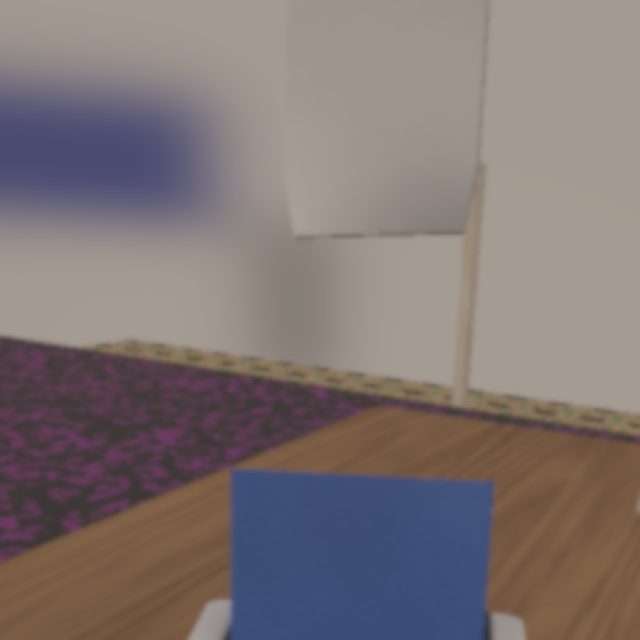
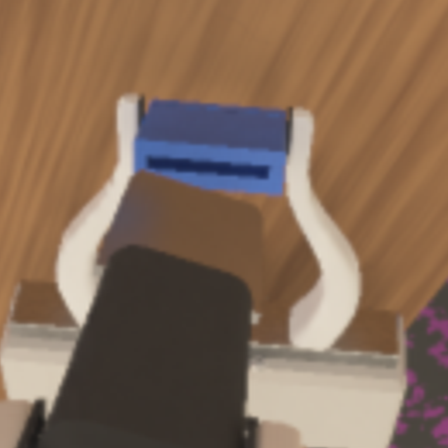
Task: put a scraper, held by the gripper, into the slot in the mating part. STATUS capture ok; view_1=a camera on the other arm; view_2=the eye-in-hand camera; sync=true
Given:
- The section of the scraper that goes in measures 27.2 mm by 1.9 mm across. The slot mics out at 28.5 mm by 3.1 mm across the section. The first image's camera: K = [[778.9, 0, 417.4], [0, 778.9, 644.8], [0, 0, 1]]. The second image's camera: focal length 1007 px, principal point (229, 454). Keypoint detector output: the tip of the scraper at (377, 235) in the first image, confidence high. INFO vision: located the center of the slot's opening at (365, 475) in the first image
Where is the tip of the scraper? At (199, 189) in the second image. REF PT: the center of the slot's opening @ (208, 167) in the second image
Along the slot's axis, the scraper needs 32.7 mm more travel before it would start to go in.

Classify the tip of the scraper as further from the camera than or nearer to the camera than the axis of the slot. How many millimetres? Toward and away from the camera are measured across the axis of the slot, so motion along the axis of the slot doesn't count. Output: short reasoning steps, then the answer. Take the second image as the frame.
The second image: tip at (199, 189), slot at (208, 167)
The first image: tip at (377, 235), slot at (365, 475)
Let g be the gap along the axis, d the offset away from the second image's camera, and s the offset to the right in the second image
s ≈ -0.9 mm
In the second image it looks 4.5 mm out along the axis: 0.3 g + 0.96 d + 0.01 s = 4.5
In the first image it looks 32.6 mm out along the axis: 1.0 g + 0.02 d = 32.6
Solving: g = 32.7 mm, d = -5.5 mm
So: Nearer, 5.5 mm

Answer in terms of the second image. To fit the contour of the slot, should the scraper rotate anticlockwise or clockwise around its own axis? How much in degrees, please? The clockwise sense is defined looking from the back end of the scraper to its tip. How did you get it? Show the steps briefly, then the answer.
Across its tip, its midline runs from (141, 170) to (256, 207)
Matched to the slot, that would run from (139, 184) to (258, 194)
So it's rolled about 13° clockwise
So: Anticlockwise, 13 degrees
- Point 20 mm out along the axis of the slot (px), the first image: (370, 324)
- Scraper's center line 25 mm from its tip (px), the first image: (385, 30)
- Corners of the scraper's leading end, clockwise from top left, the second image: (141, 168), (256, 205), (255, 209), (140, 173)
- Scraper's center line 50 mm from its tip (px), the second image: (177, 289)
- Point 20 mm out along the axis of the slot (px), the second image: (202, 195)
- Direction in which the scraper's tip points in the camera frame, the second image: [0.04, -0.54, 0.84]
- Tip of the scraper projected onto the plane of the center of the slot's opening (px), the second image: (209, 143)
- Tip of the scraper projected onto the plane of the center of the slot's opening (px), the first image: (368, 476)

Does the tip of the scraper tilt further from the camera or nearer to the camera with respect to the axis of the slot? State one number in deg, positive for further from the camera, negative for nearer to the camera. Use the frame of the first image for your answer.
0

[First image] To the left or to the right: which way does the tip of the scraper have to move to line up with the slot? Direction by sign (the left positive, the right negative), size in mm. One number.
+0.4

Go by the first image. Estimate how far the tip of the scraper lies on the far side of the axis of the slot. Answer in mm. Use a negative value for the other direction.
+5.4

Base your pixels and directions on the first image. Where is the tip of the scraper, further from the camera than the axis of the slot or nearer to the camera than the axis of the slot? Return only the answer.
Further
